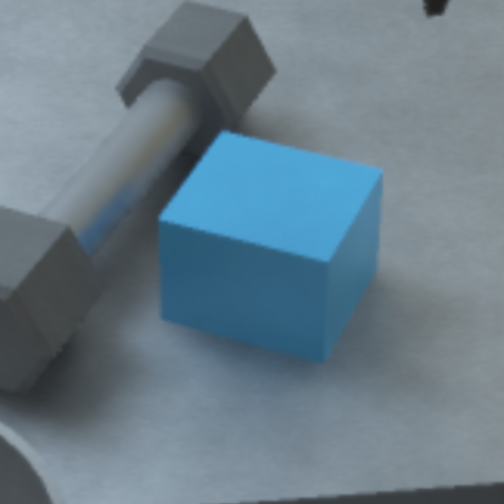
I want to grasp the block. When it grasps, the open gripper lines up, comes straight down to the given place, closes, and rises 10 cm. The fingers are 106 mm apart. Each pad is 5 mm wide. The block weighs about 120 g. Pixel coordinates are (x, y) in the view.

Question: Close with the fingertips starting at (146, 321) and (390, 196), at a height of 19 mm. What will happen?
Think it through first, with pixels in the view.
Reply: Way in: clear.
The fingers overlap it by 24 mm from their tips.
Width at the pads: 62 mm
Once gripped, the pads press on it about 25° from head-on.
Weight: about 120 g
Center of mass: (272, 244), 3 mm horizontally from the middle of where it's gripped
The pads can hold that.
Answer: It's held firmly, and lifts cleanly.
